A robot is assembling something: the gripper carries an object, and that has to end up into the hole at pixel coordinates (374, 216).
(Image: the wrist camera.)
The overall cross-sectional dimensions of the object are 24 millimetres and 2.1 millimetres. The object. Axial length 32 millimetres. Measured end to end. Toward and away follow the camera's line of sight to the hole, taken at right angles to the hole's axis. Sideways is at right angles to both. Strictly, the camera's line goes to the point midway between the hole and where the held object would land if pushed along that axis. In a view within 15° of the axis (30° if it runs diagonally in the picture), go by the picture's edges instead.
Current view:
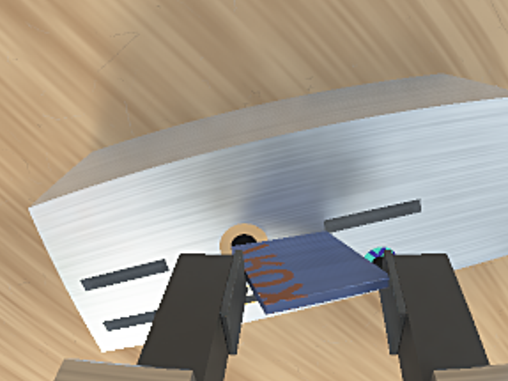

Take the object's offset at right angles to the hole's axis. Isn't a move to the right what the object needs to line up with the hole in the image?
Yes
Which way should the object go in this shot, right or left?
It should go right.
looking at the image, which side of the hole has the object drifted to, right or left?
left
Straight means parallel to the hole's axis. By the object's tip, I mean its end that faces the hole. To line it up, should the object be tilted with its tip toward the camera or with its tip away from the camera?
Tilt it 4° with its tip toward the camera.
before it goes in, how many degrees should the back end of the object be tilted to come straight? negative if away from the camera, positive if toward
-4°
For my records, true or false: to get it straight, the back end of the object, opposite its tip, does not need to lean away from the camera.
False
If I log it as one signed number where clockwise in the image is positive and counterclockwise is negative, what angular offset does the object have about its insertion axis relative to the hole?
9°
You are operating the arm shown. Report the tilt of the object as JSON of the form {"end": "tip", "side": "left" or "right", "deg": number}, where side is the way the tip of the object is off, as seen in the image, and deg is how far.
{"end": "tip", "side": "left", "deg": 14}
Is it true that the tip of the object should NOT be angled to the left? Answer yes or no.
yes
